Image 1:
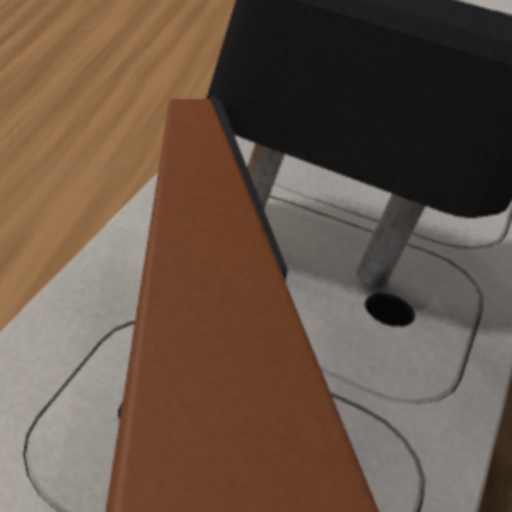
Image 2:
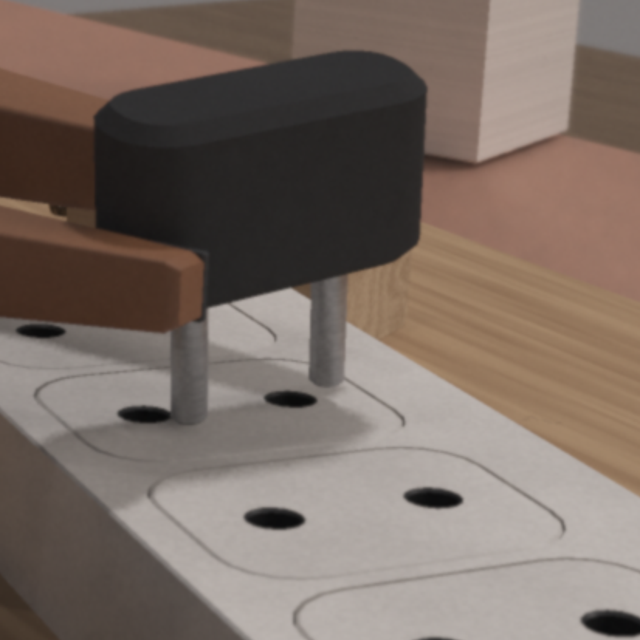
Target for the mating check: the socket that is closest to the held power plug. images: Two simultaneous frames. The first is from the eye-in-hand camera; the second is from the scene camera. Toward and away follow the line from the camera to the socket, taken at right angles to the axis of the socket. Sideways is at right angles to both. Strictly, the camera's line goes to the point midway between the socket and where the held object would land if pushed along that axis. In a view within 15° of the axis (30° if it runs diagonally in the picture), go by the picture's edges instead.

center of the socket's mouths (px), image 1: (320, 282)
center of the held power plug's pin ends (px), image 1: (304, 252)
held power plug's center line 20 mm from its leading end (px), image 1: (353, 135)
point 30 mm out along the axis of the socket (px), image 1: (370, 98)
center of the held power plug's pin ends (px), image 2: (258, 399)
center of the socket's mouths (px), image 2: (218, 406)
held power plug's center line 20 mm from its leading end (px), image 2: (261, 244)
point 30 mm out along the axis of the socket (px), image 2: (231, 159)
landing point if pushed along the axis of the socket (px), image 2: (258, 411)
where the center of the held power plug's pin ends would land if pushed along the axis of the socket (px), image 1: (302, 260)
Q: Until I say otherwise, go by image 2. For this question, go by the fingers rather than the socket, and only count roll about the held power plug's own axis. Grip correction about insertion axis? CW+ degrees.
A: -28°
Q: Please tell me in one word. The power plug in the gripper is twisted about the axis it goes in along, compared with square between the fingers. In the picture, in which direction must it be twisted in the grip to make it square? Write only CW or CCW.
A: CCW
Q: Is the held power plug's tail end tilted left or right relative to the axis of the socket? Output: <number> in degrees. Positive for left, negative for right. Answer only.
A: 2
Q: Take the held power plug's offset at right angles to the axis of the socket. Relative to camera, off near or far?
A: Near
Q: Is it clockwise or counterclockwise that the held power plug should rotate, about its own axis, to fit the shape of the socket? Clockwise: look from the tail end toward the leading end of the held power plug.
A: clockwise
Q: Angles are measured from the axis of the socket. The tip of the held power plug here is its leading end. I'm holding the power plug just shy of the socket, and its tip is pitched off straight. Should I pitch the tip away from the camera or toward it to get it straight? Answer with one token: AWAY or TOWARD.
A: TOWARD
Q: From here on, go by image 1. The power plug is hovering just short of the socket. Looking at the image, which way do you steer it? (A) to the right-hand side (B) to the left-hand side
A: A
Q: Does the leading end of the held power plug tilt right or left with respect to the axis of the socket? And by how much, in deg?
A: 7° left
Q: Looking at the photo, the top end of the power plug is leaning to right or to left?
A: right
